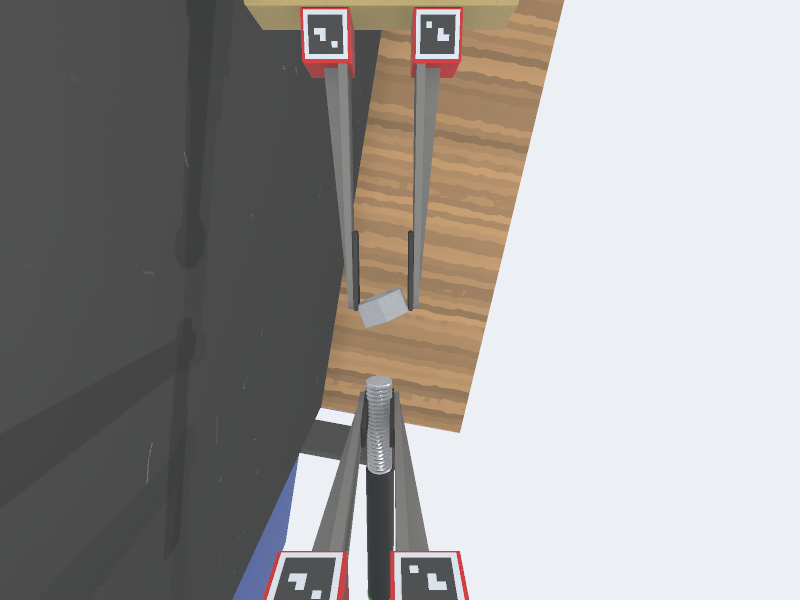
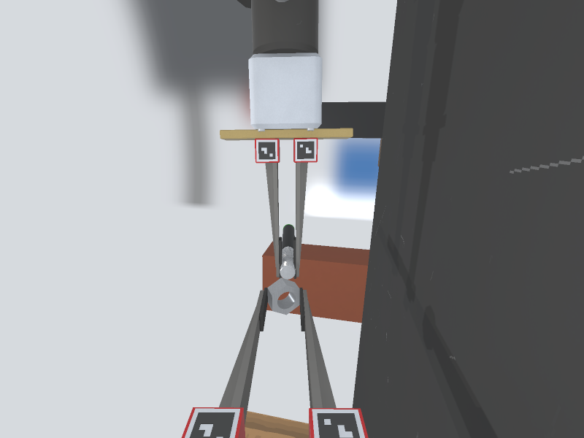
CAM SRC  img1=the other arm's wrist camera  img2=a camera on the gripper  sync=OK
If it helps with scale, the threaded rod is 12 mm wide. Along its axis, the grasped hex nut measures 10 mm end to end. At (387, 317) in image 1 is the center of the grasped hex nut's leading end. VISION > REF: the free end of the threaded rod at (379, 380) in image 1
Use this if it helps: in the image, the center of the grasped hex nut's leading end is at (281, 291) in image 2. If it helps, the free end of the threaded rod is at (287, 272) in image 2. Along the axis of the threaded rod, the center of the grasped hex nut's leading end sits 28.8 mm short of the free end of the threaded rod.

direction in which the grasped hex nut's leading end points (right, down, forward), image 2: [-0.35, -0.32, 0.88]
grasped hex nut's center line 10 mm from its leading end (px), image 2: (286, 300)
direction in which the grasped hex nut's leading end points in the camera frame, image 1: [0.37, 0.92, 0.13]
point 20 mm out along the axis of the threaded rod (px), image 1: (378, 337)
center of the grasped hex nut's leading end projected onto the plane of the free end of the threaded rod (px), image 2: (282, 273)
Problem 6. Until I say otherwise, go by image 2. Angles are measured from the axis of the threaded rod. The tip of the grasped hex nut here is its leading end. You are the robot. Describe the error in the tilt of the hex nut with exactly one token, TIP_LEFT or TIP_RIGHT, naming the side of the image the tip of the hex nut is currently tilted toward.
TIP_LEFT
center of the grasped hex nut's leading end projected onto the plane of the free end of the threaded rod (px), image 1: (387, 379)
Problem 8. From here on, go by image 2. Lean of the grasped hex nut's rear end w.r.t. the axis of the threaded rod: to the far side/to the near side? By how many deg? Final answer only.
far side, 4°
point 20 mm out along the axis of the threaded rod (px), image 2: (287, 284)
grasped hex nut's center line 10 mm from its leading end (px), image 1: (379, 296)
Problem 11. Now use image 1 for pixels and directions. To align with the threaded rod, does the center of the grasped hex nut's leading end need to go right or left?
left
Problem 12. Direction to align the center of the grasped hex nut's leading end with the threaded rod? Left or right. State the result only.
left
